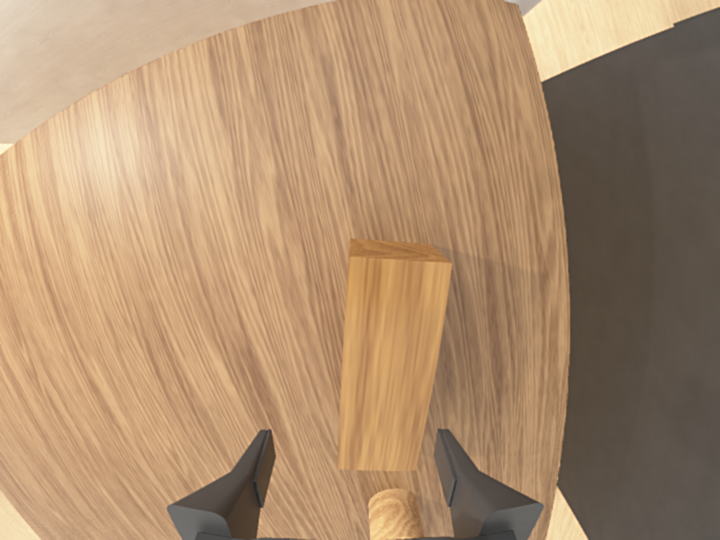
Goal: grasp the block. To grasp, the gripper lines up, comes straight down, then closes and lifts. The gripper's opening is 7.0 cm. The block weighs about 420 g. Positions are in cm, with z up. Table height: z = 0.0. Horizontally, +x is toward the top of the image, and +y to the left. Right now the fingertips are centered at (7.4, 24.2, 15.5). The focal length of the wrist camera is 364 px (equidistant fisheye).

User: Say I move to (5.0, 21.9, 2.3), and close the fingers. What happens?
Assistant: It's held firmly, and lifts cleanly.

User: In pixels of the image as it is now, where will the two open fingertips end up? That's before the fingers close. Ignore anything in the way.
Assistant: (339, 353) and (428, 352)

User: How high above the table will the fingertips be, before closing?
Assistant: 2.3 cm

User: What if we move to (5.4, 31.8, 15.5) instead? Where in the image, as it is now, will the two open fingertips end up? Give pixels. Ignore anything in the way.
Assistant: (139, 454) and (267, 472)

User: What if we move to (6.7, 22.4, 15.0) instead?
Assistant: (316, 448) and (468, 443)
